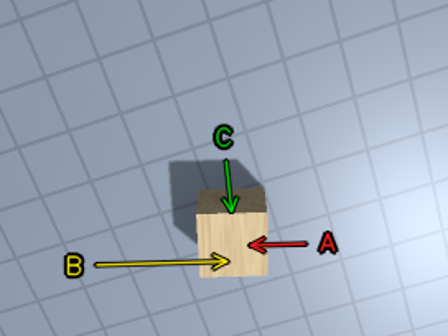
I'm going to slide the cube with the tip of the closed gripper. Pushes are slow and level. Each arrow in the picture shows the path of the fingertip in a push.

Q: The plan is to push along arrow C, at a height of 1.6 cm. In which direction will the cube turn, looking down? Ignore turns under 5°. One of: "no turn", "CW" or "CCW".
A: no turn
